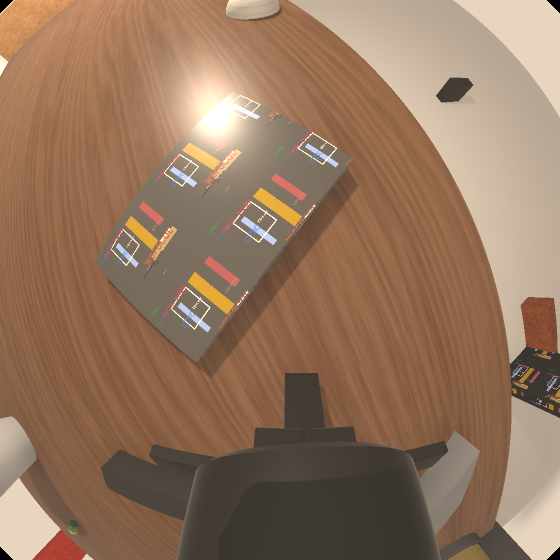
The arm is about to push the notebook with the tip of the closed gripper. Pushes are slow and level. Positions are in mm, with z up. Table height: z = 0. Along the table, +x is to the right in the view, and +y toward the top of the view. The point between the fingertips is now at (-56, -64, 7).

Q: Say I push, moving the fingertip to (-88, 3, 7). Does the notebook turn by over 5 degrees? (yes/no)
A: no

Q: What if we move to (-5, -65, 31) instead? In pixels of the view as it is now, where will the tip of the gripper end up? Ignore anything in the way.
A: (415, 394)

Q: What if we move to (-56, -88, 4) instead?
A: (298, 419)
